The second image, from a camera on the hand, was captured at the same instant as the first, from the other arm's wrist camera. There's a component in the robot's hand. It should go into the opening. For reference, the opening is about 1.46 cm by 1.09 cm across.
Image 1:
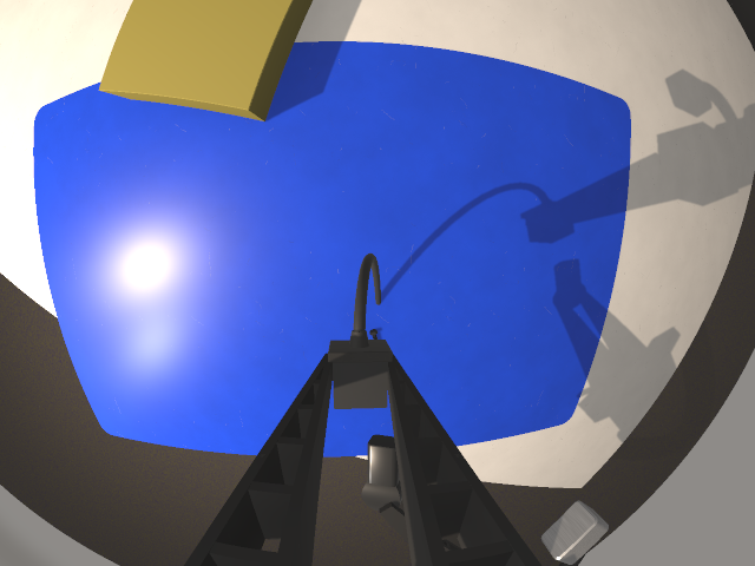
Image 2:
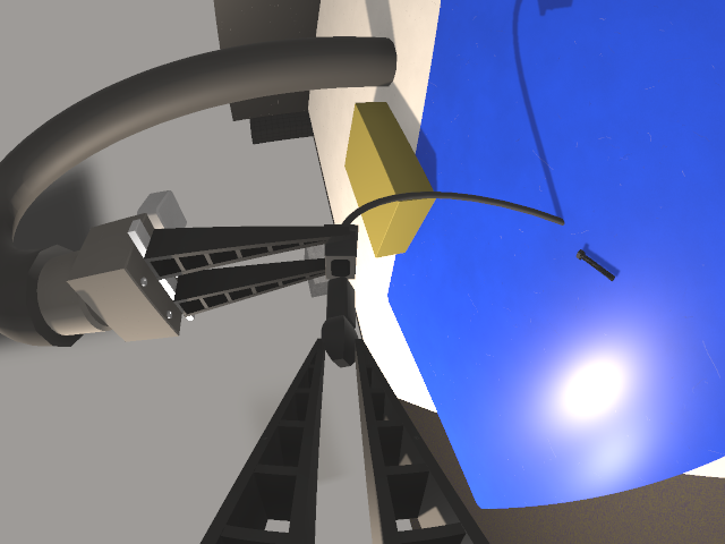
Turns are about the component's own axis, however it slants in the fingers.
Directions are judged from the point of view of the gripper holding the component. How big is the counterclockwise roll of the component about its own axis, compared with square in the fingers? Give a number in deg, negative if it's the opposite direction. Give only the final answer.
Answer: 23
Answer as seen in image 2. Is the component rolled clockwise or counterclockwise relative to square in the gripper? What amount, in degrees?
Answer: counterclockwise, 23 degrees
